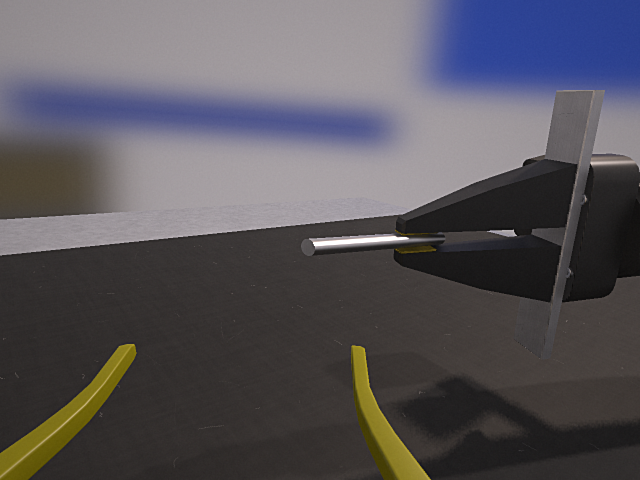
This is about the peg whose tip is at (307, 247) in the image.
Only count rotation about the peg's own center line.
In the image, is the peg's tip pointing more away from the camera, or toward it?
Toward
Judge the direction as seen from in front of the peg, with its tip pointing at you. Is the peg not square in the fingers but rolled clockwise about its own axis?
No
